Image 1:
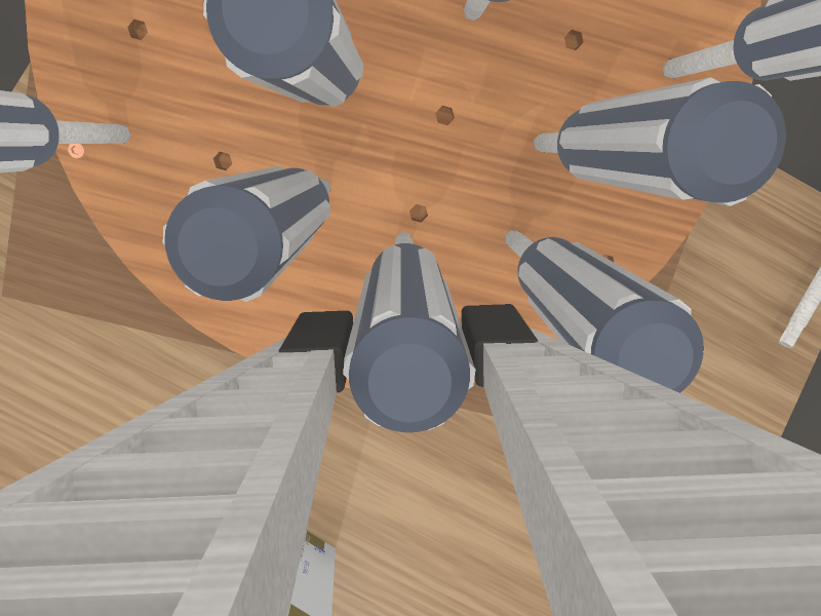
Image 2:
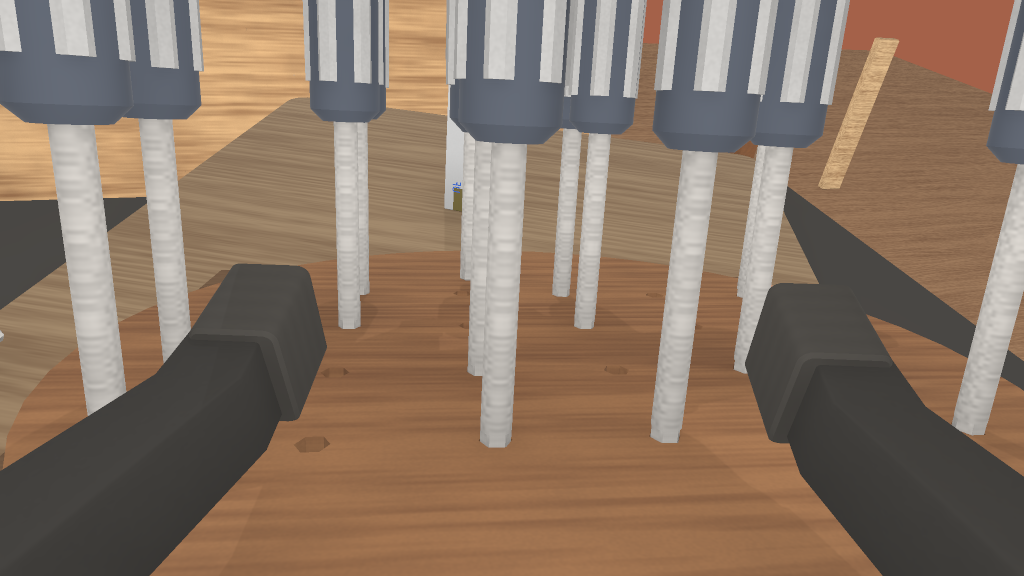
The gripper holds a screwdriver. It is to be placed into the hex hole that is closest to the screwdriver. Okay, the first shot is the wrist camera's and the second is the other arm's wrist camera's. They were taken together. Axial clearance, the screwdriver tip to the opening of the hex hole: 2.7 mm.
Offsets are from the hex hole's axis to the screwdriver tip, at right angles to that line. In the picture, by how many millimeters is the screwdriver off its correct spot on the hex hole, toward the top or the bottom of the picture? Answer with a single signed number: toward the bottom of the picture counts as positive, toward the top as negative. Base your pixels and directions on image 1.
+9.1 mm
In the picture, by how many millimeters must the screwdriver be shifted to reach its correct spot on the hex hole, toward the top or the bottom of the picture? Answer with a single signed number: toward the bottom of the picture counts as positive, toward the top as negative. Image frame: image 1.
-9.1 mm
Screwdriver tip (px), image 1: [404, 239]
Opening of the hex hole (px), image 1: [418, 213]
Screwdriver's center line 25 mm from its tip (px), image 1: [404, 251]
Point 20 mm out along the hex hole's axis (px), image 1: [420, 219]
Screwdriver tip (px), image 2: [468, 278]
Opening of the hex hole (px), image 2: [462, 293]
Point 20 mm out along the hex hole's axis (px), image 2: [464, 237]
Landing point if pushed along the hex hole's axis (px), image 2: [468, 285]
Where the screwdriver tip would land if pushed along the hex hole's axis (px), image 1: [404, 238]
